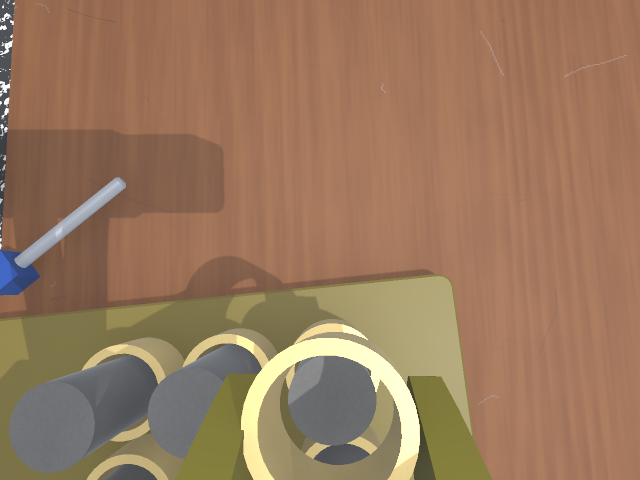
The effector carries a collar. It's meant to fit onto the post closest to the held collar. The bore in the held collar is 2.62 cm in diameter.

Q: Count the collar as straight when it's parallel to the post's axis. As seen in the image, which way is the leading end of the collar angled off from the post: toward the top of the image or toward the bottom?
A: bottom
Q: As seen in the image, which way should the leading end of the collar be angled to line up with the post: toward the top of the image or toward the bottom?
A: top
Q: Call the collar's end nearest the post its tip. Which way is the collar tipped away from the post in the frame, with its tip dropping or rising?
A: dropping
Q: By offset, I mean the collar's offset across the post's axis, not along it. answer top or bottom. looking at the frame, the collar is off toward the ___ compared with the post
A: top
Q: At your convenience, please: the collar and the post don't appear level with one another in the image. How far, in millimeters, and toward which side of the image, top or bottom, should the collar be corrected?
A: Toward the bottom, 2.0 mm
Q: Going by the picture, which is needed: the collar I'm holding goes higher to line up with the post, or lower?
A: lower
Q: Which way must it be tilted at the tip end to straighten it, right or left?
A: left
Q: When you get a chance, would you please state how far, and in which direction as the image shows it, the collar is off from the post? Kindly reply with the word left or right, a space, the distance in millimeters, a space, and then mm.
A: right 1.0 mm
